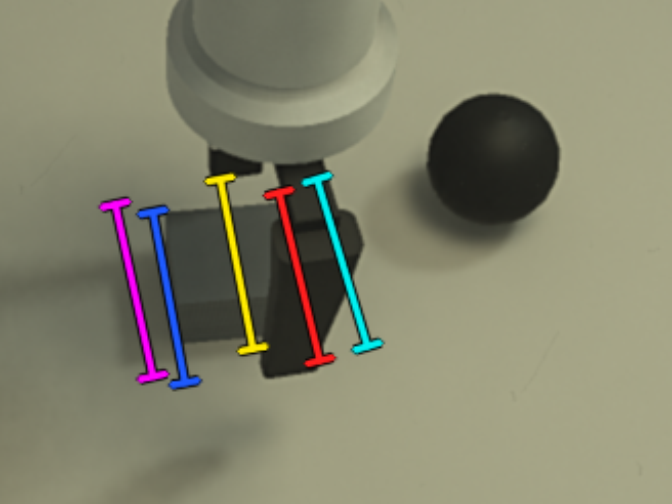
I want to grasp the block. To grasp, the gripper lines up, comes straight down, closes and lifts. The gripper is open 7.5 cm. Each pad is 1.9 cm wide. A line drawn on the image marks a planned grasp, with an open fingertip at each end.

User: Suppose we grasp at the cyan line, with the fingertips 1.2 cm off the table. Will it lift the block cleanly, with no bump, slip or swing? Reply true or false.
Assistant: false
